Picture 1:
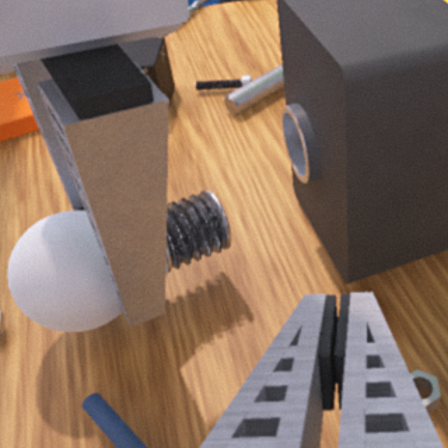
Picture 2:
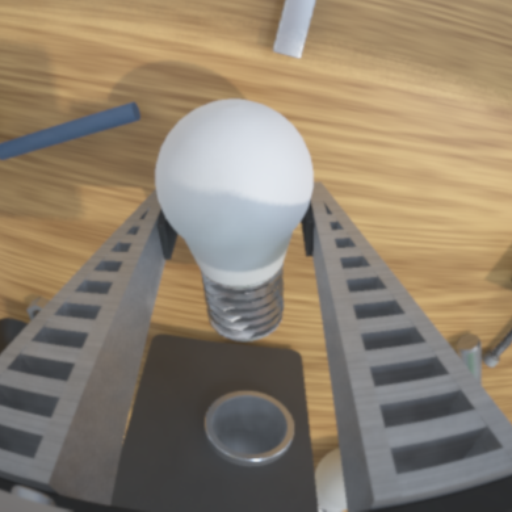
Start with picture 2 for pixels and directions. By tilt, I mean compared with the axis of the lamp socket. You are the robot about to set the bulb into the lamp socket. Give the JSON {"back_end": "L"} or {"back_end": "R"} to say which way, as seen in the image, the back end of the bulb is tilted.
{"back_end": "L"}
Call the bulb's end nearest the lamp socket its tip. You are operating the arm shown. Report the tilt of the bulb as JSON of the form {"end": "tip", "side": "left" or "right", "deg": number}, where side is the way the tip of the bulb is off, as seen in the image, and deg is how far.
{"end": "tip", "side": "right", "deg": 10}
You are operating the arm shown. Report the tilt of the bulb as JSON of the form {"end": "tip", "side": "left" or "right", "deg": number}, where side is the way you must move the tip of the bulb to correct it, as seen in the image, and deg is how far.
{"end": "tip", "side": "left", "deg": 10}
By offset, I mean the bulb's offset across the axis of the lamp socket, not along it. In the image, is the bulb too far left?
Yes
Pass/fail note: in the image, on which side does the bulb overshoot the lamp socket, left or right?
Left
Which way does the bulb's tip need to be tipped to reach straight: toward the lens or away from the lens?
Toward the lens, by 6°.
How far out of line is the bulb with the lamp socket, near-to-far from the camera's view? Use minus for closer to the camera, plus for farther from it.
+21 mm
